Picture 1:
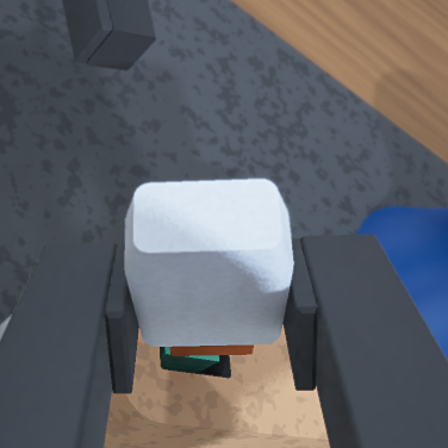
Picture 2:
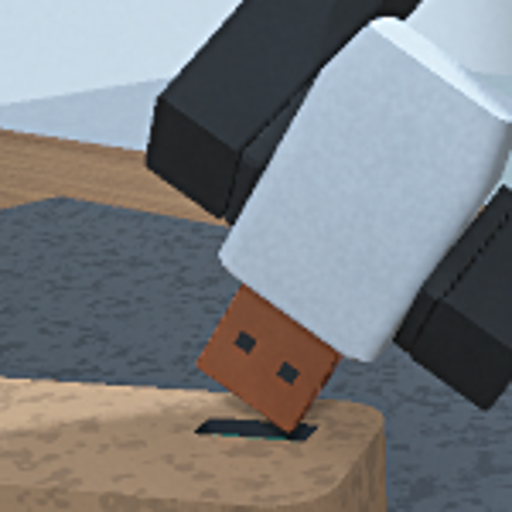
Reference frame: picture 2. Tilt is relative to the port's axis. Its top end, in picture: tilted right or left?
right
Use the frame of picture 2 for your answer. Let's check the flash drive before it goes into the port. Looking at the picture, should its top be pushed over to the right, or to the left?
Left
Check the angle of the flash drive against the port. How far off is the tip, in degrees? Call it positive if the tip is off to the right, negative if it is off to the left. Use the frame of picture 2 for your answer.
-31°
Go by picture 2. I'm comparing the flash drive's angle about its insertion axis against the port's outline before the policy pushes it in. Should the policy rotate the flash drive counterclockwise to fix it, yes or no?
Yes.
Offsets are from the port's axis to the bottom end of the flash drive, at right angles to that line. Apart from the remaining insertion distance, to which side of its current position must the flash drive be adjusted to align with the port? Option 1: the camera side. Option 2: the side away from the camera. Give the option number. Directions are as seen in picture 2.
2
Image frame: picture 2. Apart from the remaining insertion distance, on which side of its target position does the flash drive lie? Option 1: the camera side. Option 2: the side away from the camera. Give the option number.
1
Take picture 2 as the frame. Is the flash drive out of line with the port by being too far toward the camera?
Yes
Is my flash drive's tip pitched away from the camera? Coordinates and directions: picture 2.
Yes.
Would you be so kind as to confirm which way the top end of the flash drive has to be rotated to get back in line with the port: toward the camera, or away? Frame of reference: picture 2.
Away
